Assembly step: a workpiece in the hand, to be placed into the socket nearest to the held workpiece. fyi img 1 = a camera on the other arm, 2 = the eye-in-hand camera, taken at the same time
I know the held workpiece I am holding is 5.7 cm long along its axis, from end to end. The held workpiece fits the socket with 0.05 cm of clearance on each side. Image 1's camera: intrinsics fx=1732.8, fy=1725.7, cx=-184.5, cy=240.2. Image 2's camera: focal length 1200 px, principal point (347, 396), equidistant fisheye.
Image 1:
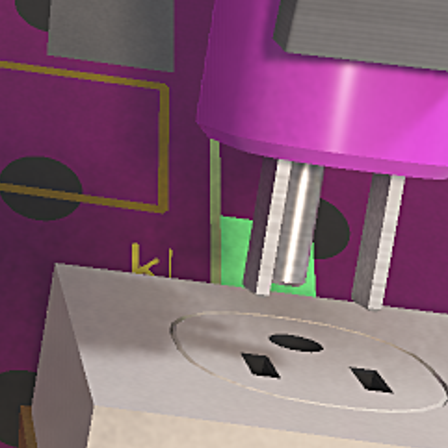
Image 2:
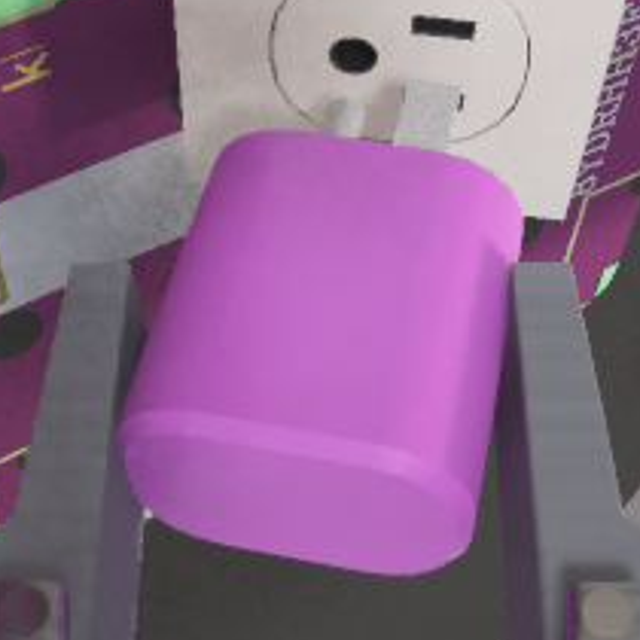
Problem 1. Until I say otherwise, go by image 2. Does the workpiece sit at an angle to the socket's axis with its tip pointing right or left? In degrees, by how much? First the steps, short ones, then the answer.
Tip at (392, 115)
50 mm back along its center line: (303, 453)
If it were straight, that would be at (359, 462)
The difference has a component of 56.7 px left
At about 9.84 px/mm, that's 56.7 / 9.84 = 5.8 mm
Its tail end leans asin(5.8 / 50) = 7° that way, so its tip points right
So: 7° right
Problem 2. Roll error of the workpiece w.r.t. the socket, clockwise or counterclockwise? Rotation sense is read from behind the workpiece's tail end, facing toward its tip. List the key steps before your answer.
Across its tip, its midline runs from (328, 106) to (456, 125)
Matched to the socket, that would run from (329, 104) to (456, 127)
So it's rolled about 3° counterclockwise
So: counterclockwise
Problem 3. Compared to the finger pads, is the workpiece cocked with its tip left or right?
right
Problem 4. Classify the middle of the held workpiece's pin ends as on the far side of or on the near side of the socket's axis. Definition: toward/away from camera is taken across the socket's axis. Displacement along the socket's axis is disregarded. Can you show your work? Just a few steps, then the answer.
Image 2: tip at (392, 115), socket at (398, 60)
Image 1: tip at (297, 292), socket at (306, 358)
Let g be the gap along the axis, d the offset away from image 2's camera, and s the offset to the right in image 2
s ≈ -0.1 mm
In image 2 it looks 7.1 mm out along the axis: 0.66 g + 0.75 d = 7.1
In image 1 it looks 7.4 mm out along the axis: 0.96 g - 0.07 d - 0.27 s = 7.4
Solving: g = 7.9 mm, d = 2.5 mm
So: far side
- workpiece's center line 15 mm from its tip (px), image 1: (319, 165)
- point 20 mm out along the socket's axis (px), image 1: (339, 194)
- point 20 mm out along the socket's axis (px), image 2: (388, 172)
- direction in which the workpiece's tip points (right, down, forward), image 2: [0.20, -0.82, 0.53]
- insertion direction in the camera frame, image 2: [0.09, -0.84, 0.53]
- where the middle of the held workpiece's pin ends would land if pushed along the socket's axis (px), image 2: (396, 74)
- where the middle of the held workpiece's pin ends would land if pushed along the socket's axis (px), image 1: (284, 355)
